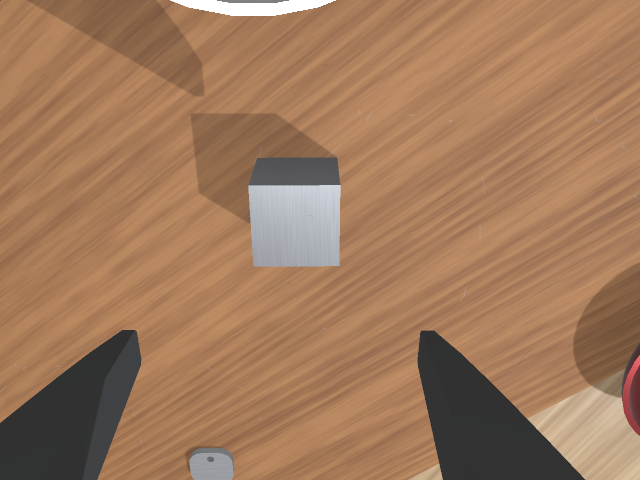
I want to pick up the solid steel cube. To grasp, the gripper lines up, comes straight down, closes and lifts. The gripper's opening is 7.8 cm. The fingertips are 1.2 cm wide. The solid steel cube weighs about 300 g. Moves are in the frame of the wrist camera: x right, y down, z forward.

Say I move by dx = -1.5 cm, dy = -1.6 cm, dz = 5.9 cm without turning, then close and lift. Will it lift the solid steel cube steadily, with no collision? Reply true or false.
false

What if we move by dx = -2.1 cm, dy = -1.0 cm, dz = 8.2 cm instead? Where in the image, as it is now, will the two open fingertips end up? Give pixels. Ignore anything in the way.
(152, 285) and (335, 286)

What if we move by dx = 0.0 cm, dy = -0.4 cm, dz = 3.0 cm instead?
(168, 315) and (402, 315)
